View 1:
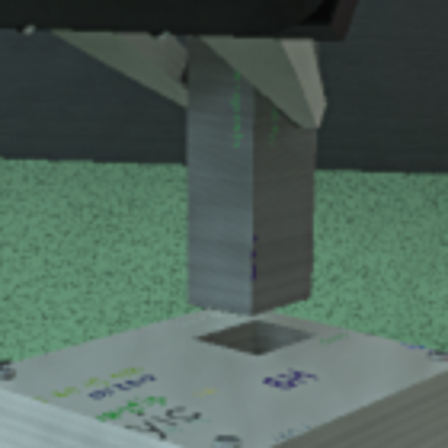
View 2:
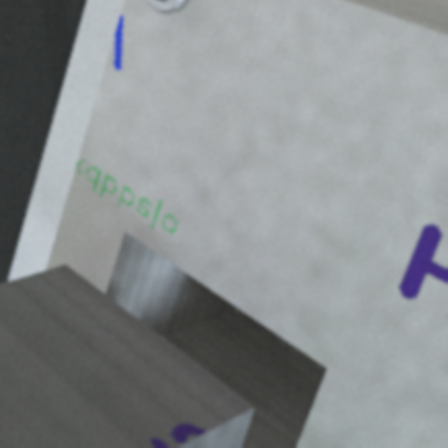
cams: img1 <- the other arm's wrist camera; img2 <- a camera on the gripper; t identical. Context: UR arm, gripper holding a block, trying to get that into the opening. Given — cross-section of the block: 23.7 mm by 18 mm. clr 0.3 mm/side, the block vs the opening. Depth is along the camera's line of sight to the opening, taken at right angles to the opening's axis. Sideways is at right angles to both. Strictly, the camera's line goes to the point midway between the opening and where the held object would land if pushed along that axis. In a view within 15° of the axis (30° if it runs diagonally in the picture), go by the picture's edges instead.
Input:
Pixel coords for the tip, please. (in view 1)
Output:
[250, 302]
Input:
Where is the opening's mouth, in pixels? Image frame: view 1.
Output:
[256, 336]
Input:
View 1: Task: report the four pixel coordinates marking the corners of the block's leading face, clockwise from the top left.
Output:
[187, 305], [250, 288], [312, 298], [251, 317]
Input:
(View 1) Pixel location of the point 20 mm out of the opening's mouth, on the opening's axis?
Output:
[261, 250]
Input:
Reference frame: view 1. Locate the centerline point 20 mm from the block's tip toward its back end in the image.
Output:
[251, 215]
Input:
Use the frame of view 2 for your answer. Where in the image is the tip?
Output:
[131, 397]
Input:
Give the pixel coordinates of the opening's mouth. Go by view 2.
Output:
[191, 365]
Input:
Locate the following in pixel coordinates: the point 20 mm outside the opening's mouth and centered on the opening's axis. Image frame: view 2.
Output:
[71, 410]
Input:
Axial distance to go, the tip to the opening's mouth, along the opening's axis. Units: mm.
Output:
7.3 mm
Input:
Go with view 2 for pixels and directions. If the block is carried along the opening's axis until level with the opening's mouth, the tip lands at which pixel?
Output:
[172, 381]
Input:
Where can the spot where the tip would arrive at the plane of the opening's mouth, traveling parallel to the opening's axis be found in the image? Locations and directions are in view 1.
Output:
[248, 332]
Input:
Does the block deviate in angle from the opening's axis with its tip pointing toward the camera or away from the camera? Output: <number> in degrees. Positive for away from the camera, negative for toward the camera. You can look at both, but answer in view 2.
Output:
-2
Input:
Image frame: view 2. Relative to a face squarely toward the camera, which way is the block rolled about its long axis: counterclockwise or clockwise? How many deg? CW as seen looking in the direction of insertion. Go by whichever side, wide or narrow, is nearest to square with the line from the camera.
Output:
34° counterclockwise
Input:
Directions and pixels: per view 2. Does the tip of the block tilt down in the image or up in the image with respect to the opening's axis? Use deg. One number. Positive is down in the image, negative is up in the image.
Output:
-2
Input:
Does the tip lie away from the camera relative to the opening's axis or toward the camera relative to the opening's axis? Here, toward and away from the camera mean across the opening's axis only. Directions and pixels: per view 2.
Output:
Away
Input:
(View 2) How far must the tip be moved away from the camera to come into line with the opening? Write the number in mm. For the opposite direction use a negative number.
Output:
-3.5
